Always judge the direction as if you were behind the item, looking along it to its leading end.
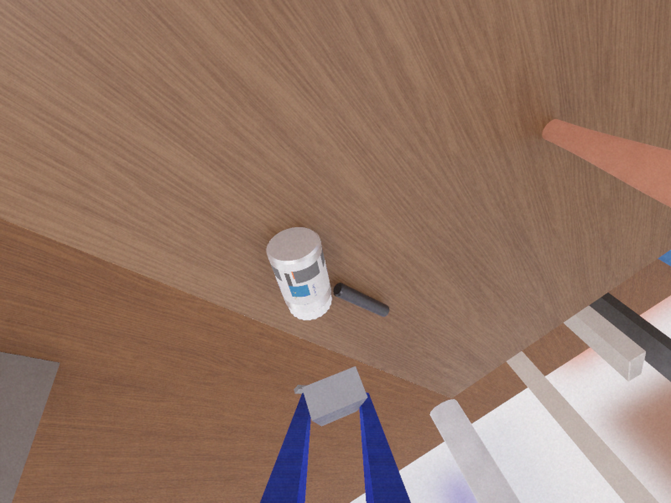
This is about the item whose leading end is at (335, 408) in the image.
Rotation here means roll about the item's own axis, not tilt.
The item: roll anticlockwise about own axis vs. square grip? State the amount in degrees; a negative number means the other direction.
21

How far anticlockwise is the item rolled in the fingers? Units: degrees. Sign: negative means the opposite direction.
21
